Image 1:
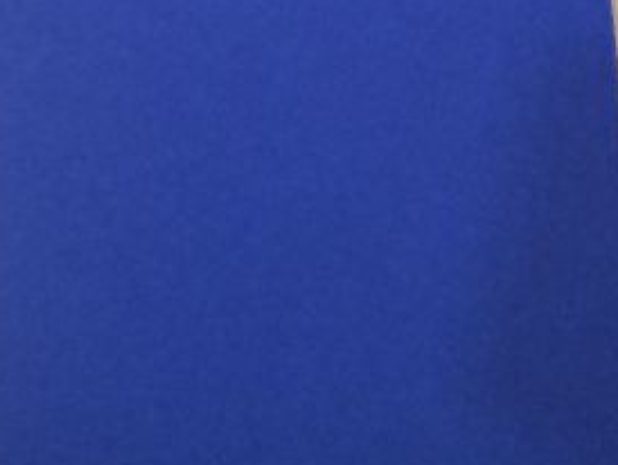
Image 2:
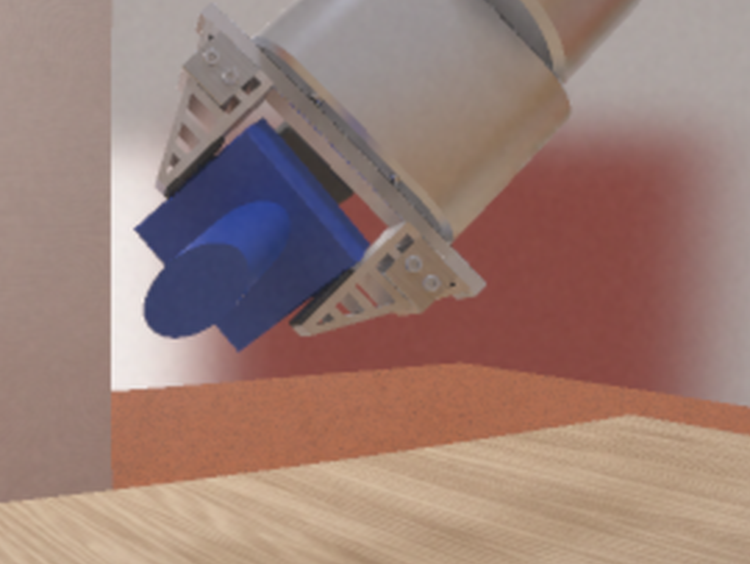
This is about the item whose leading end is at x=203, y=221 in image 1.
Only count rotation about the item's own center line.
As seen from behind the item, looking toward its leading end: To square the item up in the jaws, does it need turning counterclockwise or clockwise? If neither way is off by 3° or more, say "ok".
Clockwise
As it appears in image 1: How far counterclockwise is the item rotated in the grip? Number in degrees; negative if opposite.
4
